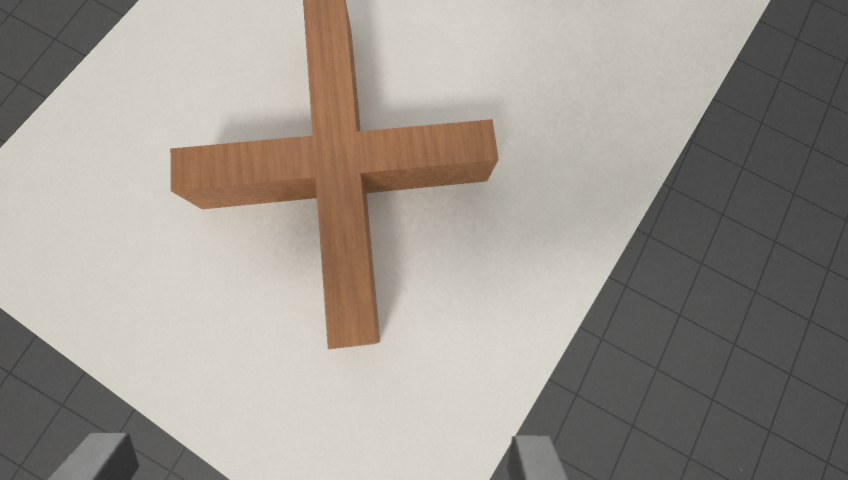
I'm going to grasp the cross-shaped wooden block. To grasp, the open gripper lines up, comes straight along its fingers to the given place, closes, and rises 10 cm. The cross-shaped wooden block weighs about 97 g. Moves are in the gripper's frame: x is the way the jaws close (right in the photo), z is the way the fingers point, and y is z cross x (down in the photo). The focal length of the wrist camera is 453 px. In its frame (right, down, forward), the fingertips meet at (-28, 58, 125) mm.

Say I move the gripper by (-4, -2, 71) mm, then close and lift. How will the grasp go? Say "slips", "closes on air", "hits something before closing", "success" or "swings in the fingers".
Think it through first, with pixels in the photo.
Open fingertips: (220, 304) and (468, 308)
Their height above the table: 24 mm
Way in: clear.
The fingers overlap it by 11 mm from their tips.
Width at the pads: 20 mm
Once gripped, the pads press on it head-on.
Weight: about 97 g
Center of mass: (341, 166)
The pads can hold that.
Answer: success
